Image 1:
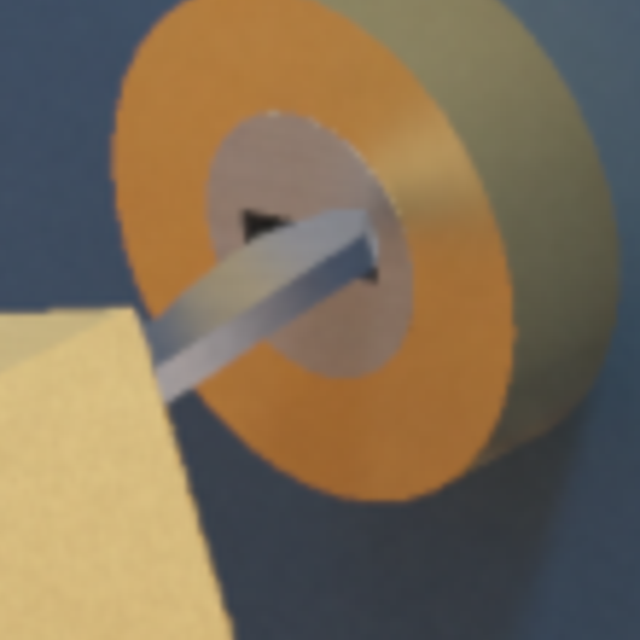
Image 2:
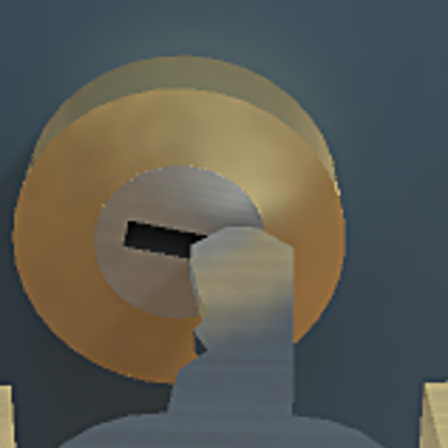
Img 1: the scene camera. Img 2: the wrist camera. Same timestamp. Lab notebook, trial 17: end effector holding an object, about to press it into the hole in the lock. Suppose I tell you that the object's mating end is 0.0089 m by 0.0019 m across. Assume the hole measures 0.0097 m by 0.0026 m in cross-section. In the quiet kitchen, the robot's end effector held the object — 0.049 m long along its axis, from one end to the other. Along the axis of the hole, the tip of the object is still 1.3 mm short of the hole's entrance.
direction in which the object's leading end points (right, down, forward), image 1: [0.69, -0.47, 0.55]
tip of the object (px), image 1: (354,225)

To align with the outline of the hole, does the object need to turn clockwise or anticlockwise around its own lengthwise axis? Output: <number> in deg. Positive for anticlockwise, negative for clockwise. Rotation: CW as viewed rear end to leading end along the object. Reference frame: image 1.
-12

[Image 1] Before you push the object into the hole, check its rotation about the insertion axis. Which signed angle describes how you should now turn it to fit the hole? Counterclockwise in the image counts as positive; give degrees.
-12°
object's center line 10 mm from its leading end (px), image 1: (222,311)

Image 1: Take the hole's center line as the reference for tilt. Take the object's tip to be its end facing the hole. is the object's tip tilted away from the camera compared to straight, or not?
no

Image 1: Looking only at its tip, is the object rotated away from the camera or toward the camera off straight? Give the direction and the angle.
Toward the camera, 4°
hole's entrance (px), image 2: (180,243)
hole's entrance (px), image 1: (309,245)
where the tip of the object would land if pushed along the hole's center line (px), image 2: (241,229)
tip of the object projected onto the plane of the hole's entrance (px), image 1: (371,217)
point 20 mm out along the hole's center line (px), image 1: (41,379)

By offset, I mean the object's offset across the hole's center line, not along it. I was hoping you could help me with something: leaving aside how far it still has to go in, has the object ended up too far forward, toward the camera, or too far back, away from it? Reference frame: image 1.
forward

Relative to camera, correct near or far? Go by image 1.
Far

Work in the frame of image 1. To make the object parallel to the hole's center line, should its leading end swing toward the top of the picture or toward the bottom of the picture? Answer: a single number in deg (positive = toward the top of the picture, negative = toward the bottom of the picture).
-5

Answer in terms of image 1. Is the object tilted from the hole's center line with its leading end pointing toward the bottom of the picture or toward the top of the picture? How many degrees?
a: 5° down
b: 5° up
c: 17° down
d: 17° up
b
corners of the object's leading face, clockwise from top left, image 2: (226,226), (257,227), (256,245), (225,245)
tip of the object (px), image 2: (241,236)
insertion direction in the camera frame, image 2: [-0.06, -0.40, 0.91]
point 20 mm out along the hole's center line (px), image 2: (172,368)

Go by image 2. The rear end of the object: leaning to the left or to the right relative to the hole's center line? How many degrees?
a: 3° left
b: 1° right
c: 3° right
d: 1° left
a
